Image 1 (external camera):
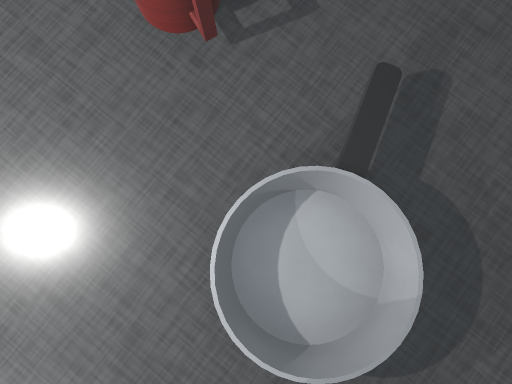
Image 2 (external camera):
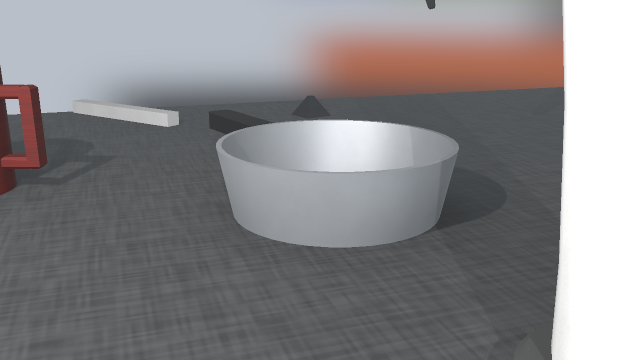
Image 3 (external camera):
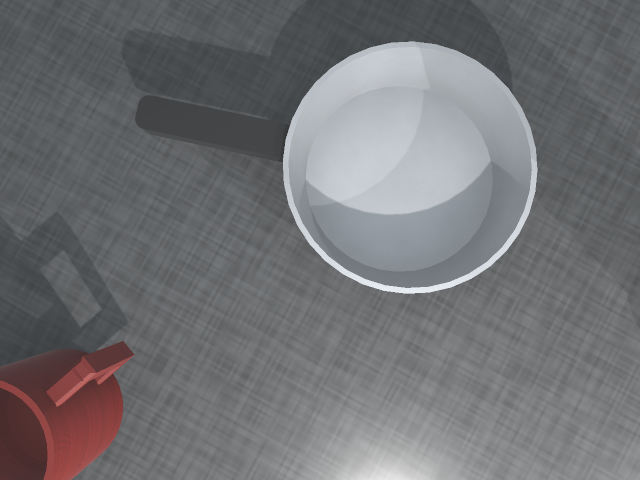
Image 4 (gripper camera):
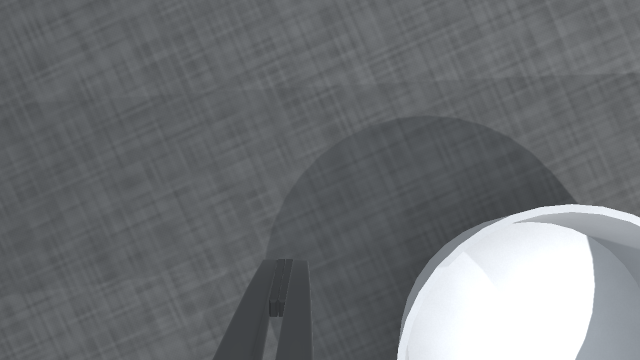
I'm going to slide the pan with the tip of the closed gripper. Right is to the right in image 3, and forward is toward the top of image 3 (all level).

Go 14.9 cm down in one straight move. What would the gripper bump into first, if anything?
The table
